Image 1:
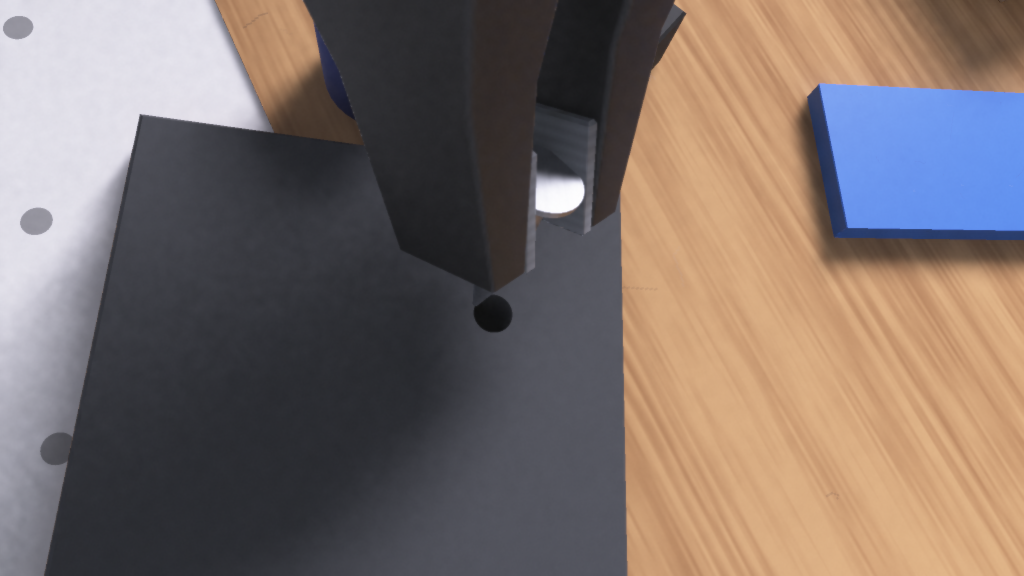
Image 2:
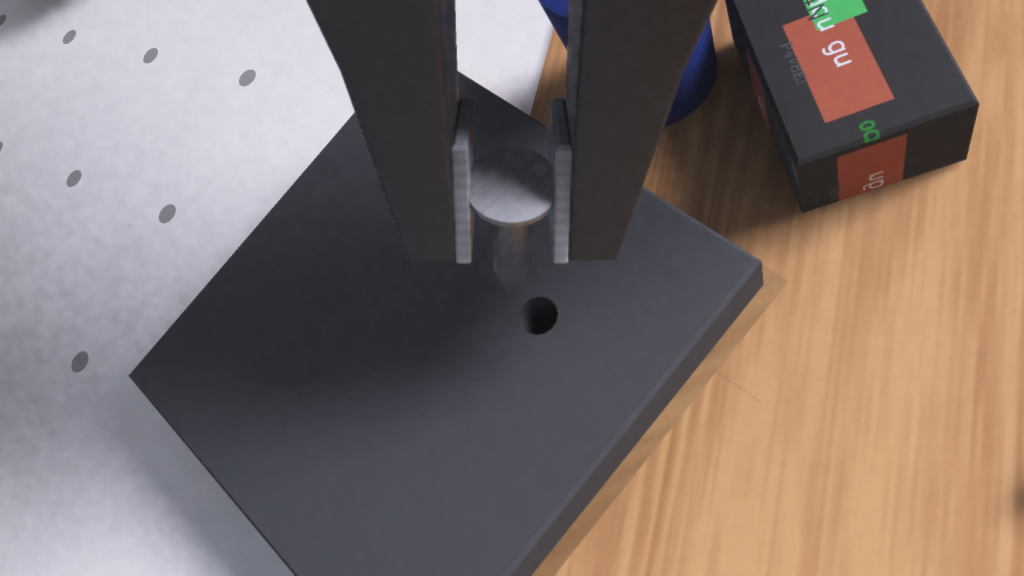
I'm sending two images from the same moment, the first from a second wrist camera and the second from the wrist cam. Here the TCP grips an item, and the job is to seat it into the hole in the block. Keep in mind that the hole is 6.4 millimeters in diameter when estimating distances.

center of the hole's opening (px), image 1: [493, 313]
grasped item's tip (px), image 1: [475, 303]
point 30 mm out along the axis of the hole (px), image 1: [544, 245]
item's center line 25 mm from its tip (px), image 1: [533, 192]
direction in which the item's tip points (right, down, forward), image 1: [-0.34, 0.59, 0.73]
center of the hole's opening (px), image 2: [538, 315]
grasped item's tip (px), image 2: [512, 294]
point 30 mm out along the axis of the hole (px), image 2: [472, 243]
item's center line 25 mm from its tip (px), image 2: [512, 197]
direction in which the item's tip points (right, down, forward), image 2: [0.00, 0.51, 0.86]
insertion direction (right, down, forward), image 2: [0.31, 0.33, 0.89]
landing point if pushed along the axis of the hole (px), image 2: [520, 303]
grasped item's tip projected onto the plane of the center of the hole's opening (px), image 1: [469, 312]
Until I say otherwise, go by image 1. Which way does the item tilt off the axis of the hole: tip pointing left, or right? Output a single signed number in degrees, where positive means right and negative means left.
-6.7
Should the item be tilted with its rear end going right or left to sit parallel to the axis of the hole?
left
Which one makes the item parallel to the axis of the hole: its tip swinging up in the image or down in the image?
up
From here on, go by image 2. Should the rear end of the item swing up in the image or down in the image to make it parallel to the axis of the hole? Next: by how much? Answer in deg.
down, 10.1°
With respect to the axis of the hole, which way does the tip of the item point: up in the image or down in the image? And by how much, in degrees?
down, 10.1°
